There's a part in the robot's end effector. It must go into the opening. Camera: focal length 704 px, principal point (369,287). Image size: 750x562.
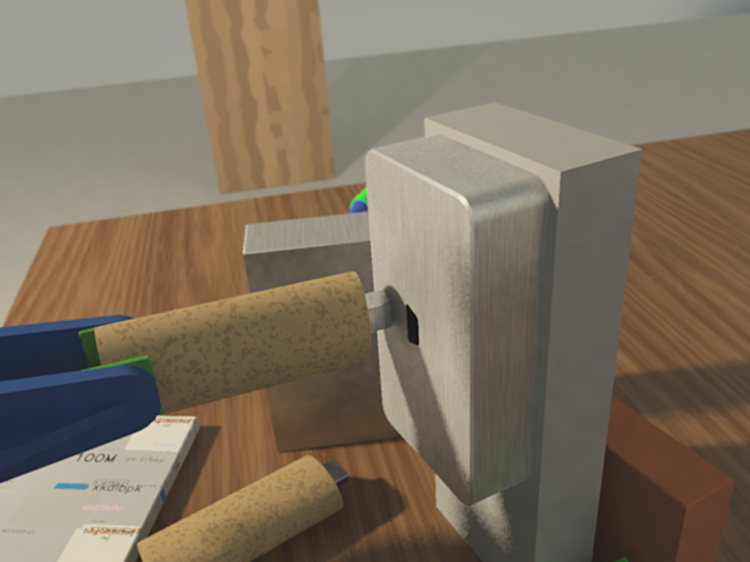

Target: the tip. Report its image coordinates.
(388,310)

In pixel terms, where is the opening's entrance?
(412,327)

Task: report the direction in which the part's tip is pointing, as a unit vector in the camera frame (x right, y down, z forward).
[0.94, -0.21, 0.28]

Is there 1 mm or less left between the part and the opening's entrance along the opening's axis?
Yes

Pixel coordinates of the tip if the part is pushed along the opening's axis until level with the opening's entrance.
(390,310)

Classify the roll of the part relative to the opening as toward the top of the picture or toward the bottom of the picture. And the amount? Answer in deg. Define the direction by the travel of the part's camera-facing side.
2 deg up

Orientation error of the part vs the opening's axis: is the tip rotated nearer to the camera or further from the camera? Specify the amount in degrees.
6 deg nearer

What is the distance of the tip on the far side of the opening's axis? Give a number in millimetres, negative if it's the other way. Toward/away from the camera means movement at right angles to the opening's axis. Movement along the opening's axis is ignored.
+11.4

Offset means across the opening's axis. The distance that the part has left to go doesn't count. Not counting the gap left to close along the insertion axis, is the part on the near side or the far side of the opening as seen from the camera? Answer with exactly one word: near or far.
far
